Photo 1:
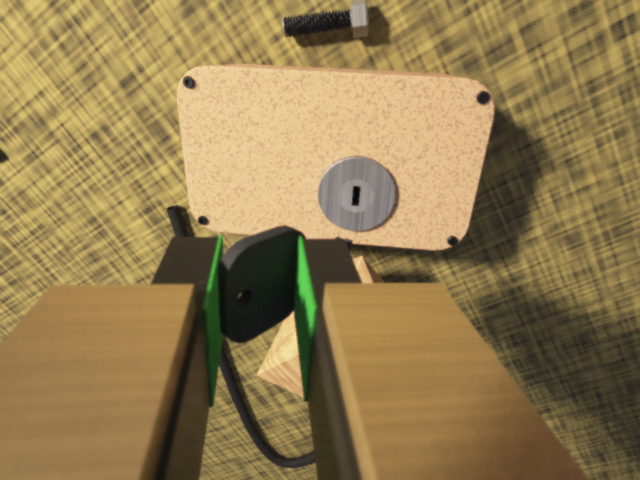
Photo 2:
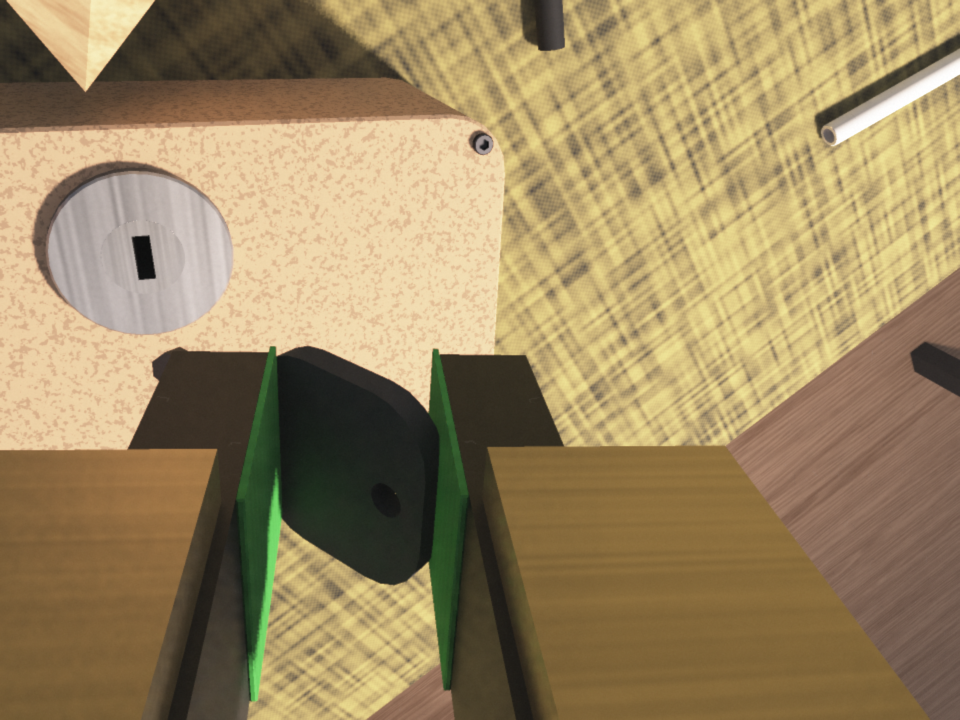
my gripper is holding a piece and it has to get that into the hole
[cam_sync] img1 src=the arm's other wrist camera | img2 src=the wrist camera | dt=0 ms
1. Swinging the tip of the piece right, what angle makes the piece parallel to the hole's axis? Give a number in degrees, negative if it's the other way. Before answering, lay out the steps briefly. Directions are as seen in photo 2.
Tip at [159, 366]
30 mm back along its center line: [330, 458]
If it were straight, that would be at [173, 507]
The difference has a component of 165.2 px right
At about 9.97 px/mm, that's 165.2 / 9.97 = 16.6 mm
Its rear end leans asin(16.6 / 30) = 34° that way, so its tip points left
Final answer: 34
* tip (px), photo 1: [349, 242]
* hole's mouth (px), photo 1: [356, 196]
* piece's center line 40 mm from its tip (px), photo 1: [237, 296]
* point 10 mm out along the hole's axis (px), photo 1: [355, 205]
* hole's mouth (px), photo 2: [144, 257]
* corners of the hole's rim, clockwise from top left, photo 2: [131, 236], [149, 235], [156, 278], [138, 280]
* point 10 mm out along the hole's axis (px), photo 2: [145, 279]
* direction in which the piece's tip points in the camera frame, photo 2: [-0.82, -0.33, 0.47]
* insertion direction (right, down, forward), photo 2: [-0.37, -0.45, 0.81]
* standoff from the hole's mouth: 40.6 mm
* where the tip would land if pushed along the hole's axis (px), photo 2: [149, 257]
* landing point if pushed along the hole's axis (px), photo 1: [353, 195]
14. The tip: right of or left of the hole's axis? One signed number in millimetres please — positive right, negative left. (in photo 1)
-0.9
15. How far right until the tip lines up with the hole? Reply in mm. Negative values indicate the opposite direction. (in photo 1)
0.9
